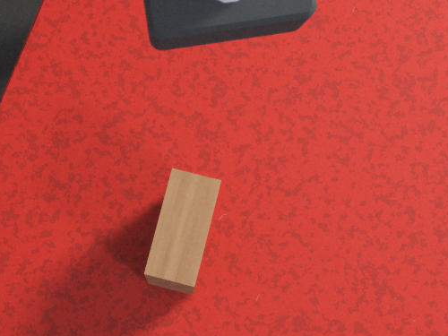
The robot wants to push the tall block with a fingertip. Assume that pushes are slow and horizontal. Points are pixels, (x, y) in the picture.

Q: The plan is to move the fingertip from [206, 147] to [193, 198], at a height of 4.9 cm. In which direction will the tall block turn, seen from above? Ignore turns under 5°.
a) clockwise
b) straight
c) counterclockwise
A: b
